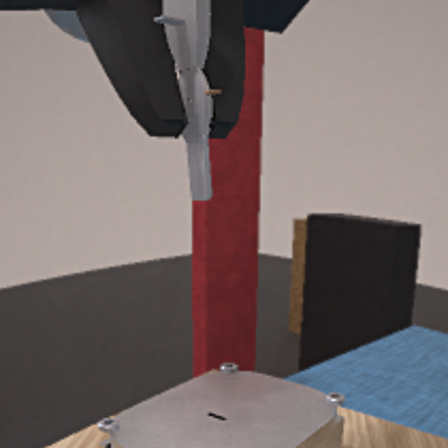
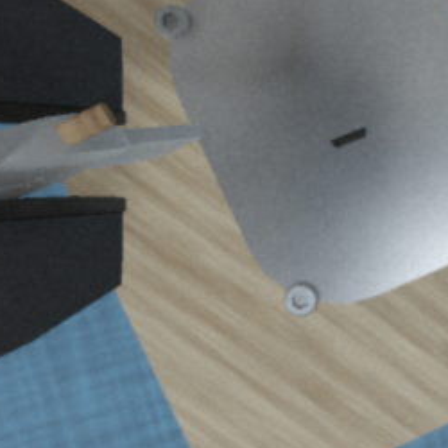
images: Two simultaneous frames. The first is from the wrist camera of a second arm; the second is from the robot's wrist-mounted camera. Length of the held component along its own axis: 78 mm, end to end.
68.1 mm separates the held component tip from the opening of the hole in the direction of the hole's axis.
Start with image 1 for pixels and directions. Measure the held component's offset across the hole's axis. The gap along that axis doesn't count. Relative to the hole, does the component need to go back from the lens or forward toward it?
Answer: Forward toward the lens, 3.9 mm.
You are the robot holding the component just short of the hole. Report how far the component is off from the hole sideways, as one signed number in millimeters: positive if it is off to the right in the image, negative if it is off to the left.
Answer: -4.7 mm
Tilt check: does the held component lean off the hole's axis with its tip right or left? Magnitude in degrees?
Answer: right, 5.1 degrees
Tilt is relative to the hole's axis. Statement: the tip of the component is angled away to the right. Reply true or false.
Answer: true
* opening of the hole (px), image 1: (216,416)
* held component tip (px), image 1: (200,200)
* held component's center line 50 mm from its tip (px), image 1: (188,36)
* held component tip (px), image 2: (181,141)
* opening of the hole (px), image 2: (349,138)
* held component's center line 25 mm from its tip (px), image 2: (55,156)
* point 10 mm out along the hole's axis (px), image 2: (338,136)
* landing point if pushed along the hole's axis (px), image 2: (321,149)
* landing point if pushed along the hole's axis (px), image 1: (202,411)
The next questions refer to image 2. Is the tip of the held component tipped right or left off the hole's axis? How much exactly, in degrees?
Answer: right, 2.4 degrees
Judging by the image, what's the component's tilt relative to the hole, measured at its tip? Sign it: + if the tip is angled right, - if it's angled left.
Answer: 2.4°
